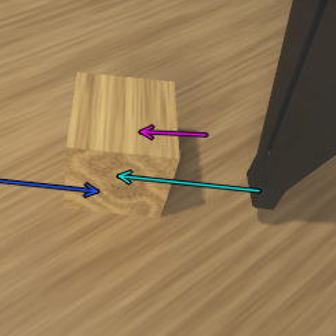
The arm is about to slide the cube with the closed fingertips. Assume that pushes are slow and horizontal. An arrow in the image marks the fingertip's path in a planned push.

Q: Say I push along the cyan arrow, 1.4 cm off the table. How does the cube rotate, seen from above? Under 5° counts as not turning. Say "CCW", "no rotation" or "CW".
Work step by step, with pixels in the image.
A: The push goes from (259, 190) to (119, 176).
In the image, it goes mostly left.
The center of mass is at (118, 145). Projected to the push's height, it's at (117, 151).
The push's line passes below the center of mass.
Pushing left, below the center of mass, turns it clockwise.
Answer: CW
